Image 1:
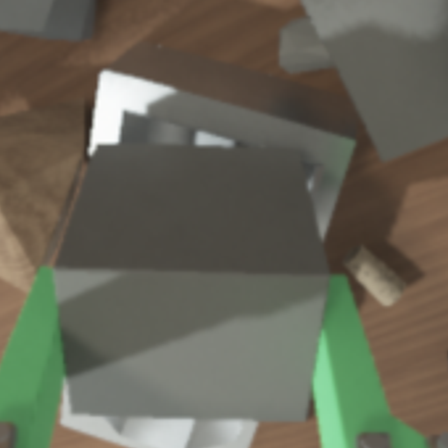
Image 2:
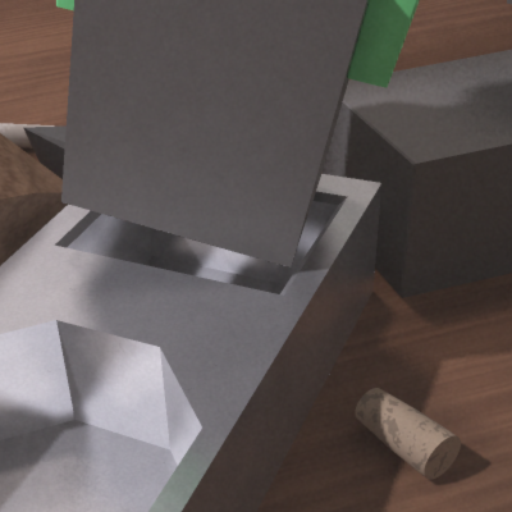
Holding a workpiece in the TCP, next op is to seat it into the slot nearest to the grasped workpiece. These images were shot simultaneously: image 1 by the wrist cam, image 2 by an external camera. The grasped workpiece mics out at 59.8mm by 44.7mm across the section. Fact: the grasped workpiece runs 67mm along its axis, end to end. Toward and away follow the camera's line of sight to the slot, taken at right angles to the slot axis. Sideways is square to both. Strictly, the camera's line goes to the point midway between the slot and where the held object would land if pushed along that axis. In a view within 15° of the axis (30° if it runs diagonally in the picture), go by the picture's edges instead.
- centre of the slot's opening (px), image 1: (206, 204)
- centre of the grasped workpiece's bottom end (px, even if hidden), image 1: (195, 210)
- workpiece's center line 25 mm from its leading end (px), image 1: (193, 254)
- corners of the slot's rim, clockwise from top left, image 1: (127, 114), (317, 168), (279, 287), (108, 236)
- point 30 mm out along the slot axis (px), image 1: (182, 252)
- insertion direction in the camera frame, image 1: [0.22, -0.52, 0.82]
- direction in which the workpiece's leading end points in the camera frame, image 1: [0.00, -0.55, 0.84]
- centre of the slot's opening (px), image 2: (203, 220)
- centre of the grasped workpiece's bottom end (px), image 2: (197, 190)
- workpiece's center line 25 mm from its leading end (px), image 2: (212, 106)
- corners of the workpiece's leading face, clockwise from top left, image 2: (120, 127), (317, 180), (288, 267), (63, 202)
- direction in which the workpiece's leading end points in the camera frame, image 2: [-0.11, 0.75, 0.65]
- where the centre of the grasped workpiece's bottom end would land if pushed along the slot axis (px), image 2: (198, 216)
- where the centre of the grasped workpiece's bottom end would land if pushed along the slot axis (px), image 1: (201, 198)
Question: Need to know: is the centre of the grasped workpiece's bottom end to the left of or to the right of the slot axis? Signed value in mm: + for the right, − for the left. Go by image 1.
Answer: -2.2
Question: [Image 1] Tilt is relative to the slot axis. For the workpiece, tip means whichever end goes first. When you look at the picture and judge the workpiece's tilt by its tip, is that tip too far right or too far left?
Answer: The tip is too far left.
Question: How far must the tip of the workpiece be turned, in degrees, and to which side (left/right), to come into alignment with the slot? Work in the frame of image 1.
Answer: 11.8 degrees, right
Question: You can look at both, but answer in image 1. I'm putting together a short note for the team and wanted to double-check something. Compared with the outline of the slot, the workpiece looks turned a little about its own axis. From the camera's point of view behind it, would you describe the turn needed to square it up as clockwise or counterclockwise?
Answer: Clockwise
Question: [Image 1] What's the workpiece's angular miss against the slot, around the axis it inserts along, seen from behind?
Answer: 9.8 degrees counterclockwise
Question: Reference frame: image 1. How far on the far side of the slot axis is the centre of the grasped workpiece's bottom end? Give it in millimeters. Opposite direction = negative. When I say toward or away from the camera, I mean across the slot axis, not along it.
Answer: -0.9
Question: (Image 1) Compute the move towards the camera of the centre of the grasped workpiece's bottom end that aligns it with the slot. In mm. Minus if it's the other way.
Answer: -0.9
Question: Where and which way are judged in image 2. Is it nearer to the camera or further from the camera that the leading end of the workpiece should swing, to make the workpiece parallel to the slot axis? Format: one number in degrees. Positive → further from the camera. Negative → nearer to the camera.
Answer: -4.3
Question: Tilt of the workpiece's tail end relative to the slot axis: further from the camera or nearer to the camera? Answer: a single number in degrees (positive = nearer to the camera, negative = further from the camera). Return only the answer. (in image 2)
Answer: 4.3
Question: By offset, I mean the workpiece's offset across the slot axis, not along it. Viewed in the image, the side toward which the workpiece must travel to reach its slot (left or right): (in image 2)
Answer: Right
